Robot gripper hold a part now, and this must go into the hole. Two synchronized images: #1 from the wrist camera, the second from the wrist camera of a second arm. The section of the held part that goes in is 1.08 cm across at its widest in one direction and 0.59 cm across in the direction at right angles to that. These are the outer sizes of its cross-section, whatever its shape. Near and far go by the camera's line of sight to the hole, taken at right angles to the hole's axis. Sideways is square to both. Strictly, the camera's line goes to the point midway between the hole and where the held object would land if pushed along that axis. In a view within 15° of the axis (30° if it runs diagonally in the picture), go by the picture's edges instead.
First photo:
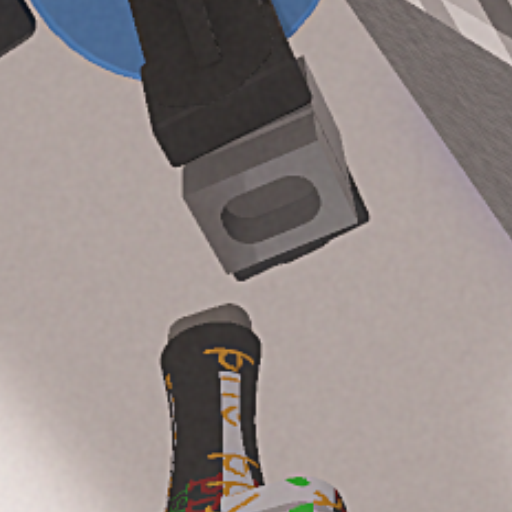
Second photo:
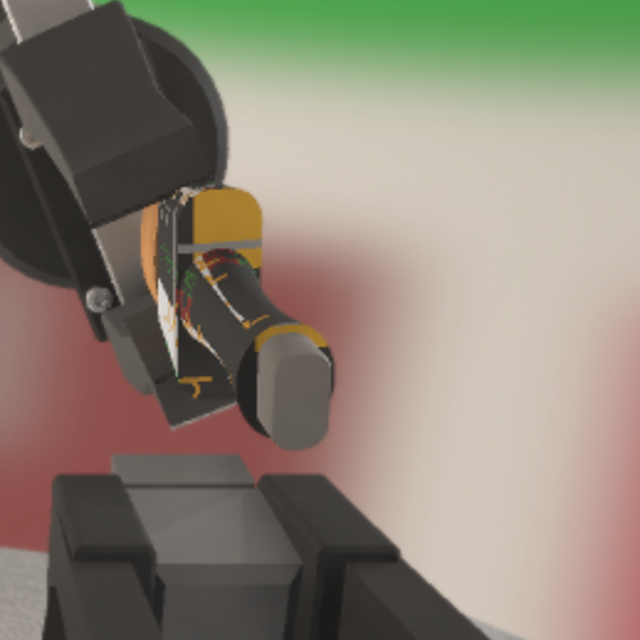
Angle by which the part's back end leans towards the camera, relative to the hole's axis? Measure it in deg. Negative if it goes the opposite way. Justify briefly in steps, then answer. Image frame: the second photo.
Tip at [301, 402]
50 mm back along its center line: [199, 273]
If it were straight, that would be at [199, 273]
The difference has a component of 0.0 px nearer to the camera
At about 6.81 px/mm, that's 0.0 / 6.81 = 0.0 mm
Its back end leans asin(0.0 / 50) = 0° that way
Answer: 0
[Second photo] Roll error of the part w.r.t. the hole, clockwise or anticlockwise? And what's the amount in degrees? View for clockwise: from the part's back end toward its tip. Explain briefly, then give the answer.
Across its tip, its midline runs from [273, 404] to [330, 400]
Matched to the hole, that would run from [273, 402] to [329, 402]
So it's rolled about 5° clockwise
Answer: Clockwise, 5°
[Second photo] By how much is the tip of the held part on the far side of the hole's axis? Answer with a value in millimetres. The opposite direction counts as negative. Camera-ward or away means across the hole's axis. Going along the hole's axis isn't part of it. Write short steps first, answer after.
The second photo: tip at [301, 402], hole at [168, 532]
The first photo: tip at [209, 327], hole at [270, 210]
Let g be the gap along the axis, d the offset away from the second photo's camera, and s the offset to the right in the second photo
s ≈ 17.8 mm
In the second photo it looks 7.5 mm out along the axis: 0.49 g - 0.86 d + 0.13 s = 7.5
In the first photo it looks 14.1 mm out along the axis: 0.53 g + 0.18 d + 0.83 s = 14.1
Solving: g = 0.7 mm, d = -5.7 mm
Answer: -5.7
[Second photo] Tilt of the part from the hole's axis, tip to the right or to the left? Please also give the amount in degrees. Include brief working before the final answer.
Tip at [301, 402]
50 mm back along its center line: [199, 273]
If it were straight, that would be at [199, 273]
The difference has a component of 0.0 px to the right
At about 7.44 px/mm, that's 0.0 / 7.44 = 0.0 mm
Its back end leans asin(0.0 / 50) = 0° that way
Answer: 0°
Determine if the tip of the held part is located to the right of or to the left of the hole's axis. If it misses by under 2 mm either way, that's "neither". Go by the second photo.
Right
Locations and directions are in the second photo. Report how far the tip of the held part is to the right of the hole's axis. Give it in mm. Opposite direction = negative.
17.8
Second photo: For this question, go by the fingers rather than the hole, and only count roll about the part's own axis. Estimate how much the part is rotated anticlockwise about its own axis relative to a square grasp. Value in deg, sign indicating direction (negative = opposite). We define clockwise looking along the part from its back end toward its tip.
19
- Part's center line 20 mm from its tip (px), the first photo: [213, 428]
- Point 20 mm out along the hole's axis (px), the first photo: [280, 306]
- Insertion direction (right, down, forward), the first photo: [-0.02, -0.61, 0.79]
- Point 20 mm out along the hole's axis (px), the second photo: [138, 454]
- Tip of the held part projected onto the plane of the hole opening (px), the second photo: [304, 405]
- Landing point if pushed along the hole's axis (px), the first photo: [209, 323]
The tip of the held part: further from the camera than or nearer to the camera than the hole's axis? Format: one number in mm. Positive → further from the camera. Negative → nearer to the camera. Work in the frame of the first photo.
16.6
